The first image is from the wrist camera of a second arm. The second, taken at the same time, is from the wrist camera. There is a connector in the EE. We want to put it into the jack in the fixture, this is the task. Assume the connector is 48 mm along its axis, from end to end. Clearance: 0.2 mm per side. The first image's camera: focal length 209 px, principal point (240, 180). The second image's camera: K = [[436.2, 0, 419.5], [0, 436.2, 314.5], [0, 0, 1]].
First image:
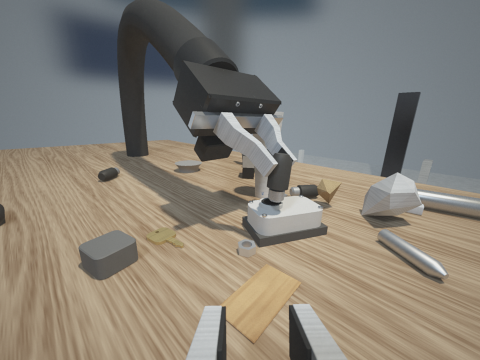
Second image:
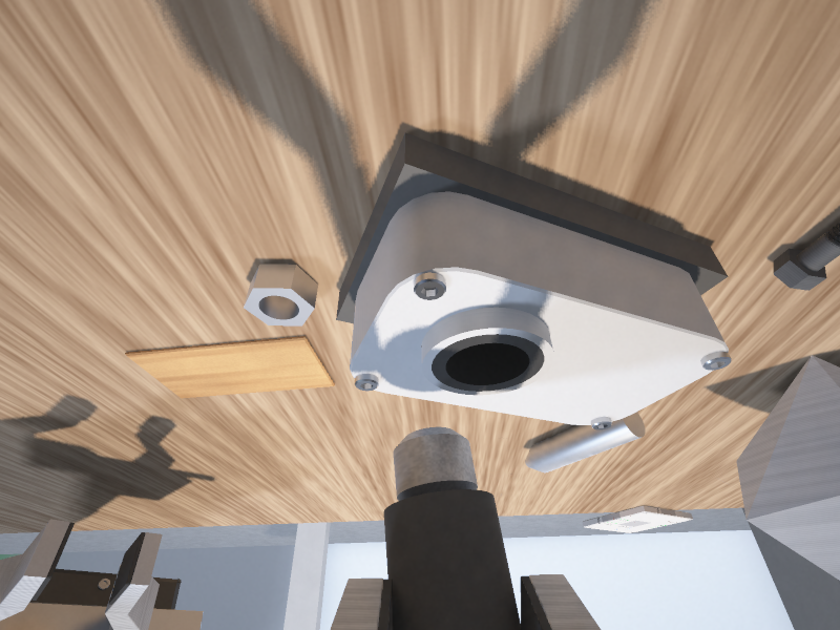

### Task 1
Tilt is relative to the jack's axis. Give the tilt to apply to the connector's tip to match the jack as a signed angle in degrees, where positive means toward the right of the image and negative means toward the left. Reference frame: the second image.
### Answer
+6°
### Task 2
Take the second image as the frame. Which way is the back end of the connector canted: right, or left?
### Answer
It's canted right.
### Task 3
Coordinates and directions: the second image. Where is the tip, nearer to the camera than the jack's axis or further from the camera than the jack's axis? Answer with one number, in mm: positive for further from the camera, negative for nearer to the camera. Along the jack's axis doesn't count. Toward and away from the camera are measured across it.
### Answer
13.6
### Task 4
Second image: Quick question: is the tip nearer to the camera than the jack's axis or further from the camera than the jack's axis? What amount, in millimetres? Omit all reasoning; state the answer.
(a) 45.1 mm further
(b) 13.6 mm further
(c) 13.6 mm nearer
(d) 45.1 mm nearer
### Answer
b
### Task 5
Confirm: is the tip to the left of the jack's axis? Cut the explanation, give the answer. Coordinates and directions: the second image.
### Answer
yes
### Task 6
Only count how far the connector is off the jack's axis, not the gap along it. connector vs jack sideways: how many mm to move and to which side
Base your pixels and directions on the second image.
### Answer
13.0 mm, right
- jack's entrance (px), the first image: (271, 201)
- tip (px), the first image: (275, 200)
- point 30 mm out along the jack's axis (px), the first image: (272, 176)
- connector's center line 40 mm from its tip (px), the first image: (280, 162)
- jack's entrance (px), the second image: (487, 365)
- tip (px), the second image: (429, 437)
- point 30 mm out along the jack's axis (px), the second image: (507, 528)
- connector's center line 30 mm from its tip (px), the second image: (452, 602)
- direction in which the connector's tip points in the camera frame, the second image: [-0.12, -0.80, 0.59]
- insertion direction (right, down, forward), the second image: [-0.02, -0.80, 0.60]
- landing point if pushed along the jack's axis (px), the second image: (428, 399)
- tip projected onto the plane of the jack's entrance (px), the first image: (274, 208)
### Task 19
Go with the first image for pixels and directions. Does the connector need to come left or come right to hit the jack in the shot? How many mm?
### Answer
Left, 4.5 mm
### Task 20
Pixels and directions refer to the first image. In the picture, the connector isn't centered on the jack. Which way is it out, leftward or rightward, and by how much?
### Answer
Rightward, 4.5 mm
